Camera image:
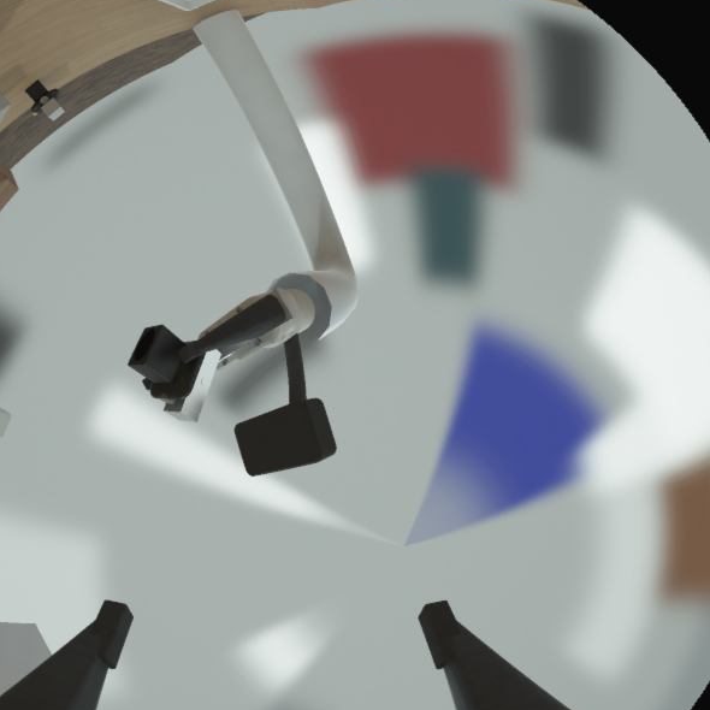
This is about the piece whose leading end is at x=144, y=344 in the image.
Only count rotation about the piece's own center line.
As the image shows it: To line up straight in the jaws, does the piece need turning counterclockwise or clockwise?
Counterclockwise

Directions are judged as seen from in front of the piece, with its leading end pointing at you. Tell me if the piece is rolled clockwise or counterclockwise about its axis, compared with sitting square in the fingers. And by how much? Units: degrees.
15° clockwise

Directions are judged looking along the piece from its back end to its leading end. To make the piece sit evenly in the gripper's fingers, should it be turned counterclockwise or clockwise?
Clockwise

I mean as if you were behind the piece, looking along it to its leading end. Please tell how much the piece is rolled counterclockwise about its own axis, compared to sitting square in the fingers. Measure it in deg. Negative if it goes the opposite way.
15
